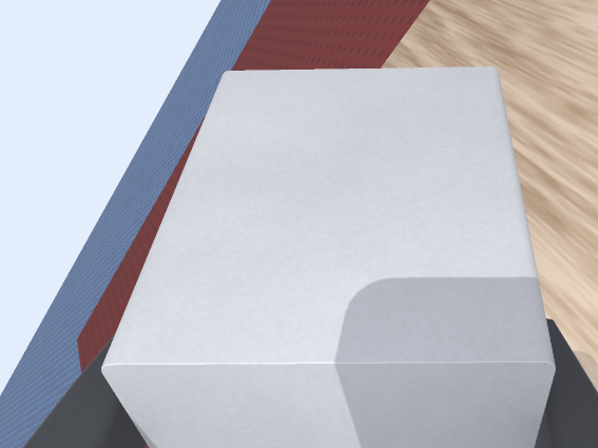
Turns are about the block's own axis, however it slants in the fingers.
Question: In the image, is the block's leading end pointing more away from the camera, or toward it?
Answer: Away
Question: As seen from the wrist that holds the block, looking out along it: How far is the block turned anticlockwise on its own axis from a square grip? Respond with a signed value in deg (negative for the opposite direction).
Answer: 2.1
